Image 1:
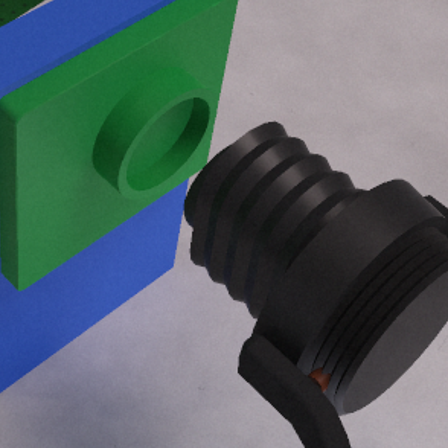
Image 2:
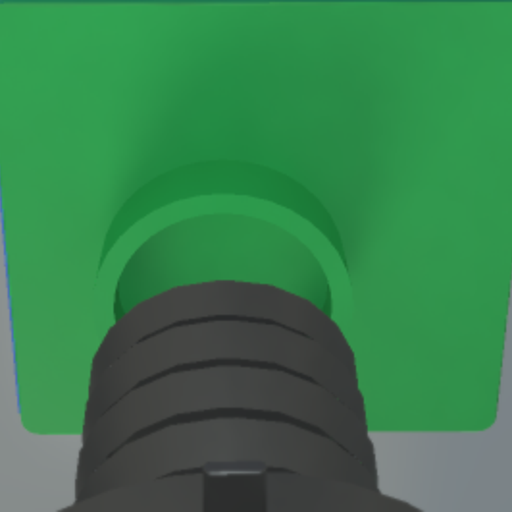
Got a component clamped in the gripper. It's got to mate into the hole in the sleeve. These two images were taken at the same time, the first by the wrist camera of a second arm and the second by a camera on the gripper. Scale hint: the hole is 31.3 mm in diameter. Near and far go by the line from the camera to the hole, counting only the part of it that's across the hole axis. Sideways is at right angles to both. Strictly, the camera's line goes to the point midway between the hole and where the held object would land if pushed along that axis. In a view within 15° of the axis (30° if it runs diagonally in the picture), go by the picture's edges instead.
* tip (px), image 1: (219, 181)
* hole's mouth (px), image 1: (169, 145)
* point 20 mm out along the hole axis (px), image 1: (221, 189)
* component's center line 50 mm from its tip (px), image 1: (370, 307)
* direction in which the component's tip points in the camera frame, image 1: [-0.63, -0.55, 0.55]
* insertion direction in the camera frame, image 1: [-0.65, -0.56, 0.51]
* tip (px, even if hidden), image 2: (222, 412)
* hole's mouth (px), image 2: (223, 310)
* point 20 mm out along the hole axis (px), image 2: (223, 404)
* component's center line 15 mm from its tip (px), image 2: (225, 507)
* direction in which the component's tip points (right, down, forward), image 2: [-0.03, -0.38, 0.92]
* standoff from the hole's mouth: 18.9 mm
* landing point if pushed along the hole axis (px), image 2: (222, 322)
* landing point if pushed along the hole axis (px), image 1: (169, 139)
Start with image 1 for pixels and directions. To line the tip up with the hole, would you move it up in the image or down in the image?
down
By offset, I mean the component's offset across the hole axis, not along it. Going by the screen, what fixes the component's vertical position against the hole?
Bring it lower
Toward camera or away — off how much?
1.7 mm toward the camera.
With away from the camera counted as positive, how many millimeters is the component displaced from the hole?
-1.7 mm
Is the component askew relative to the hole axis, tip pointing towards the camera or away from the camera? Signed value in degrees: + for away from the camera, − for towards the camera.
3
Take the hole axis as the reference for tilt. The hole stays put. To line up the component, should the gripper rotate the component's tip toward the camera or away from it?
Rotate the tip 3° toward the camera.
